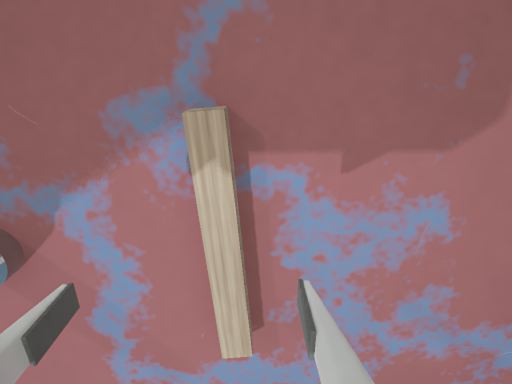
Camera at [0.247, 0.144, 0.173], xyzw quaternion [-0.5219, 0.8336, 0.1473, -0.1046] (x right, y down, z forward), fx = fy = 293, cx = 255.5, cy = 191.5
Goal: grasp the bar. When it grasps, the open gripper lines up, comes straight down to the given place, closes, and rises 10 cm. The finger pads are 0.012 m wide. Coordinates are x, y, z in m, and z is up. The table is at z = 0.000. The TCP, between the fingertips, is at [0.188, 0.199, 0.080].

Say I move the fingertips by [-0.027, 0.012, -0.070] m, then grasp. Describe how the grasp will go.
It's held firmly, and lifts cleanly.

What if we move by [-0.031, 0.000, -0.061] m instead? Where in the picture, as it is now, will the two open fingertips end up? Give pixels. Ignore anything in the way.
[163, 263] and [301, 261]

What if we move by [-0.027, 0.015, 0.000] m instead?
[88, 353] and [289, 349]
